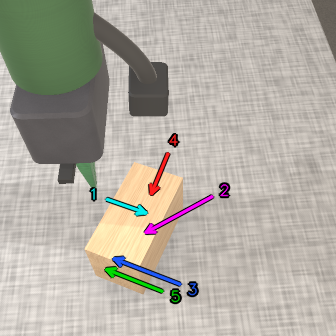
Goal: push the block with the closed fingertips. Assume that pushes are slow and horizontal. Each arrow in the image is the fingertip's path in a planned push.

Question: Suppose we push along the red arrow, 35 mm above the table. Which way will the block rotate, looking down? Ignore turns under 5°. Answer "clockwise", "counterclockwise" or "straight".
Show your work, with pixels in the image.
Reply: The push goes from (167, 153) to (151, 193).
In the image, it goes mostly down.
The center of mass is at (138, 227).
The push's line passes through the center of mass.
Pushing down, through the center of mass, slides it with almost no turn.
Answer: straight
